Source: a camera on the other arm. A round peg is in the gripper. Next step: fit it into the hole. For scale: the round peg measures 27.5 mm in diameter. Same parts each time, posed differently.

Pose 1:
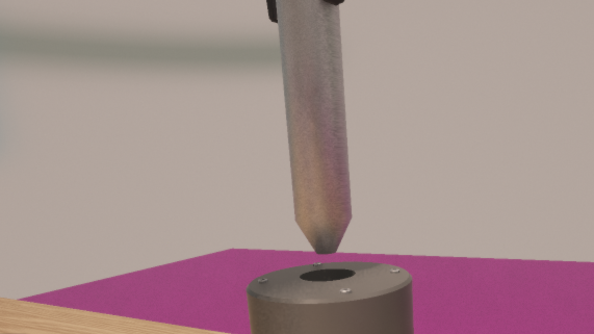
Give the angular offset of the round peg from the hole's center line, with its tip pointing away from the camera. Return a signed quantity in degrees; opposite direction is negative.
0
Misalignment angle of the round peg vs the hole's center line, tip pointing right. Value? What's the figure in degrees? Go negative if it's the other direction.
0
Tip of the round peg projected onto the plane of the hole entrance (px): [327, 274]

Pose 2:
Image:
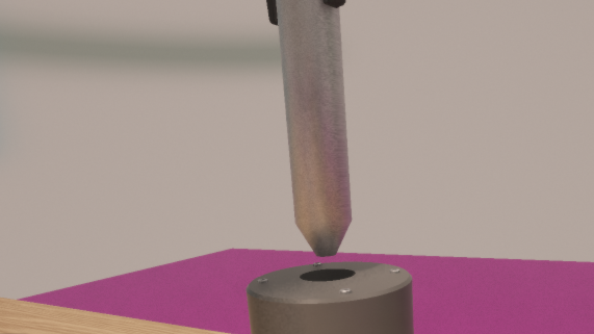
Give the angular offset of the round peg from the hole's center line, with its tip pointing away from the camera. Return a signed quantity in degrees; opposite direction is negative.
0
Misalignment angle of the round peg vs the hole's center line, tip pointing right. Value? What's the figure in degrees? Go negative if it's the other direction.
0
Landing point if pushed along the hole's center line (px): [327, 274]

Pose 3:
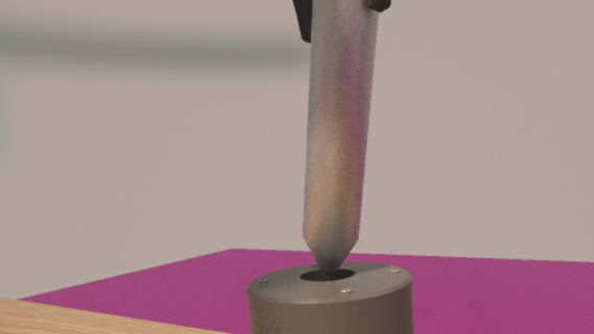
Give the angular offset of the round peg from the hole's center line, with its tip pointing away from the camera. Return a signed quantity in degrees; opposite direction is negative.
9
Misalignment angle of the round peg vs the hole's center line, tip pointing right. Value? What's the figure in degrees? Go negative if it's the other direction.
-7
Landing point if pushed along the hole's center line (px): [329, 273]

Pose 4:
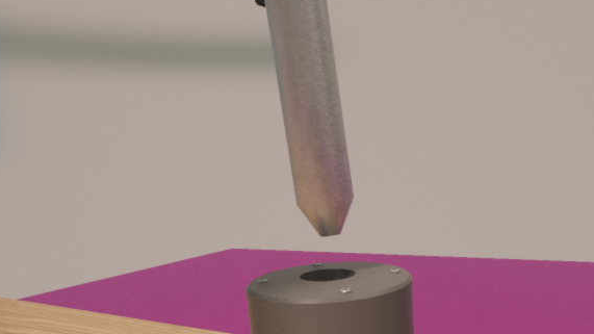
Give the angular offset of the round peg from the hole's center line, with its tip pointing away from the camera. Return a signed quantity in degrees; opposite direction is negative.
-4
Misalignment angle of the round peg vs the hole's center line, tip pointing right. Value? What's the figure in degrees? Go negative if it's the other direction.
4
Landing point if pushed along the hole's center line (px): [333, 275]

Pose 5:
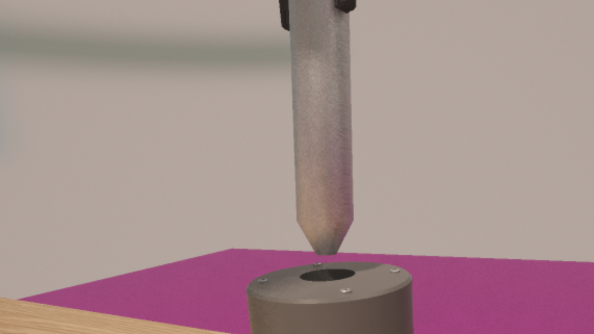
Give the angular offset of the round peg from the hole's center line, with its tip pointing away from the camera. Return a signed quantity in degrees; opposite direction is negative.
-5
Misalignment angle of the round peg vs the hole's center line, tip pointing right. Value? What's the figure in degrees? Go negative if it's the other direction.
-3
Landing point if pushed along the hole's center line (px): [327, 275]

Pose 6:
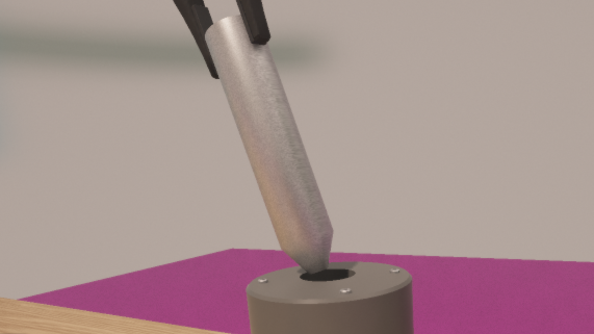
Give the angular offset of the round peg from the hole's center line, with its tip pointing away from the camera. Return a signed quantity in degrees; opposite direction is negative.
-9
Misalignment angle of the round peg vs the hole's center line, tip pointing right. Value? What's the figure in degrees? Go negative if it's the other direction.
15
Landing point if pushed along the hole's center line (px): [318, 274]
